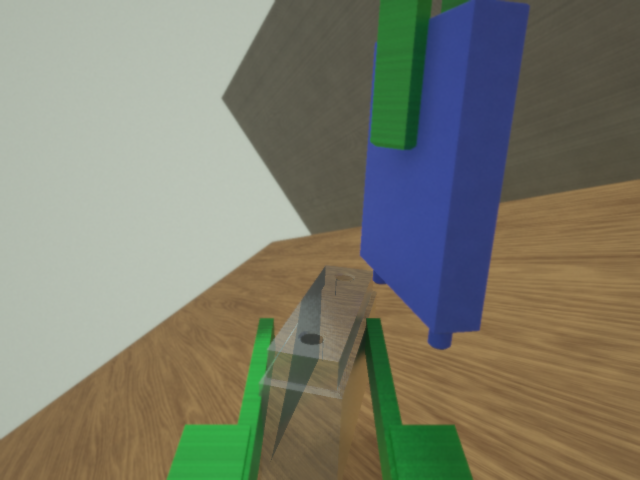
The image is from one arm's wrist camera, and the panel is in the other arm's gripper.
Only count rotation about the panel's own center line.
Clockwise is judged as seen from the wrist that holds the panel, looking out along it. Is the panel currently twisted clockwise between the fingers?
Yes

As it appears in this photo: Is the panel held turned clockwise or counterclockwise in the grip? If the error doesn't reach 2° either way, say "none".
Clockwise

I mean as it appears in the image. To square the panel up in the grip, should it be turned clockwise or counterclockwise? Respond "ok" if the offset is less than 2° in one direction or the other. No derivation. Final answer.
Counterclockwise
